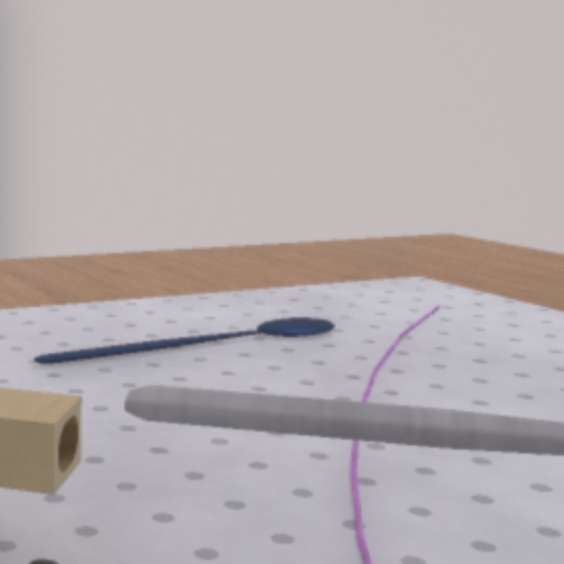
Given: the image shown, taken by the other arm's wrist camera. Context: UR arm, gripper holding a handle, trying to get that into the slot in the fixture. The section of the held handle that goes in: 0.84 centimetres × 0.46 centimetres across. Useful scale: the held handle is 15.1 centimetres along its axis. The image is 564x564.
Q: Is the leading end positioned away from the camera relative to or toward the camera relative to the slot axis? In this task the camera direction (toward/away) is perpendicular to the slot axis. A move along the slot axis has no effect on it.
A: toward
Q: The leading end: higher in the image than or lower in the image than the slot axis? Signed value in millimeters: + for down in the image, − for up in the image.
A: -9
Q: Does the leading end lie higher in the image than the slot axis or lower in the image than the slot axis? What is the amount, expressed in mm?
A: 9 mm higher
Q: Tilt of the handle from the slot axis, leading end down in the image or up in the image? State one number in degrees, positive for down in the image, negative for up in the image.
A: 1
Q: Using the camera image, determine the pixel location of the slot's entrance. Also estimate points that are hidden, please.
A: (68, 443)
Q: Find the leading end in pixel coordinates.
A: (127, 400)
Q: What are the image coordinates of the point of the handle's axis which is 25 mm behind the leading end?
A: (261, 412)
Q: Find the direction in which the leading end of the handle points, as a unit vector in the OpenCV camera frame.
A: [-0.96, -0.05, 0.27]
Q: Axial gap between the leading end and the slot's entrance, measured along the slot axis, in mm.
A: 13 mm
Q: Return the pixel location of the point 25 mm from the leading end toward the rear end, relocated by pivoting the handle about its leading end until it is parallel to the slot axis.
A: (261, 414)
